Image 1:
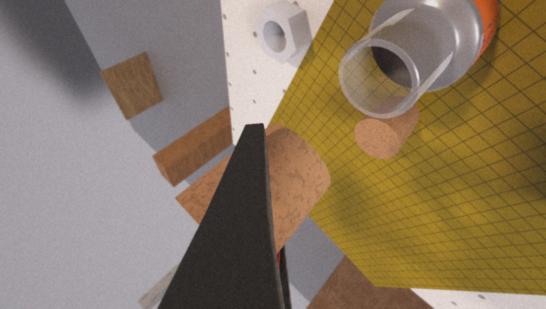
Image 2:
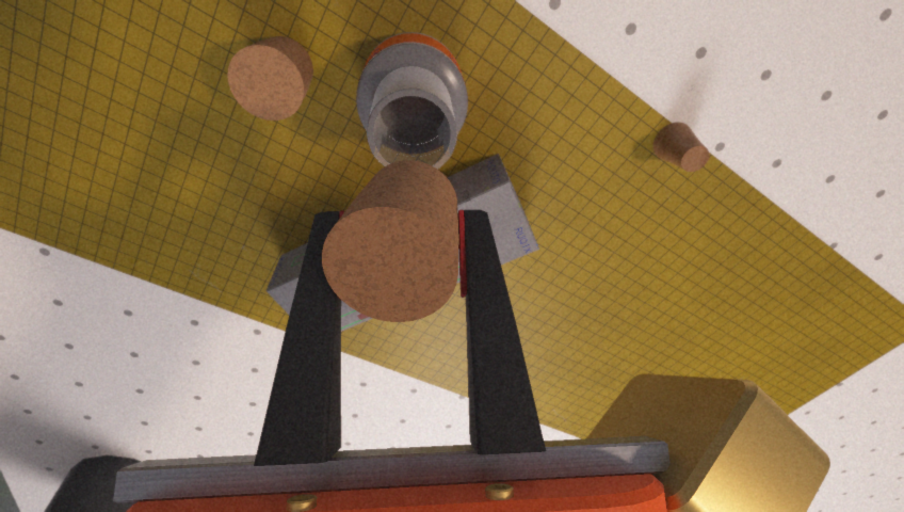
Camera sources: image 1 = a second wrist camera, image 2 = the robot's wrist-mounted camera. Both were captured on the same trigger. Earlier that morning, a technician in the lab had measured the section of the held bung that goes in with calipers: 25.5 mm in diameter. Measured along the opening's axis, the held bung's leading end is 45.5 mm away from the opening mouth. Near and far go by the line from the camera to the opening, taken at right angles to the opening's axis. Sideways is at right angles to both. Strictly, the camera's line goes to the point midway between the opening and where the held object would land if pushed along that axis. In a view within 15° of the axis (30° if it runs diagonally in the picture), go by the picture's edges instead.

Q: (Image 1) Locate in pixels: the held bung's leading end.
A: (296, 158)
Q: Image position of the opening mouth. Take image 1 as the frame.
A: (374, 82)
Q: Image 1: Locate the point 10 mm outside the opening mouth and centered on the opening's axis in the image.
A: (359, 95)
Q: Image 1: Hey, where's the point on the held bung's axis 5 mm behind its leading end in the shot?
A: (284, 170)
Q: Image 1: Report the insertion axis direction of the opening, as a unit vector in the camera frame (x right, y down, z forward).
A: [0.67, -0.57, 0.47]
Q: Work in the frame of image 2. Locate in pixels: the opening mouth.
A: (412, 135)
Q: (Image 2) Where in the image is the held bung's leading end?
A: (411, 204)
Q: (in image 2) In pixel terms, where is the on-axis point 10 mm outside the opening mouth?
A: (412, 146)
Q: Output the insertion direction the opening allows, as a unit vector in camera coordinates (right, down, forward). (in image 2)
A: [-0.07, -0.57, 0.82]
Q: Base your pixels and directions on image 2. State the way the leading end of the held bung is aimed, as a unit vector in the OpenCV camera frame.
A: [0.07, -0.53, 0.85]
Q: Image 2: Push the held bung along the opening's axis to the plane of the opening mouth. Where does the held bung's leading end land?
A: (412, 139)
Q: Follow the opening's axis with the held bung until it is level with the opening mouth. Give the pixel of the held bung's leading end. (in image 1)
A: (378, 83)
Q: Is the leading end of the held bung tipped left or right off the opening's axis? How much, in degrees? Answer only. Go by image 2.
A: 8 degrees right
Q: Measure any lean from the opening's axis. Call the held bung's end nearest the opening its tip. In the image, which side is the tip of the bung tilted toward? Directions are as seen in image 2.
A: Right
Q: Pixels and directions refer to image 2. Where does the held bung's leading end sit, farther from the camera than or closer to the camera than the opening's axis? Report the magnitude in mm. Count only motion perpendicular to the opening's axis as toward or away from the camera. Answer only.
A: 1.4 mm farther
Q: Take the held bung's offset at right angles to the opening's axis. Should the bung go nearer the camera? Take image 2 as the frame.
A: Yes
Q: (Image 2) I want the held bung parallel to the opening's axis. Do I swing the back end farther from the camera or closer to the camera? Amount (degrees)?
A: 3 degrees farther
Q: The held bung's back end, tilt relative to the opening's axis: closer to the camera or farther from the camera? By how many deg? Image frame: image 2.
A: 3 degrees closer
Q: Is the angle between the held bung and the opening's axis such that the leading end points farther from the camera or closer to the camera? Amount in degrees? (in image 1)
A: 8 degrees closer
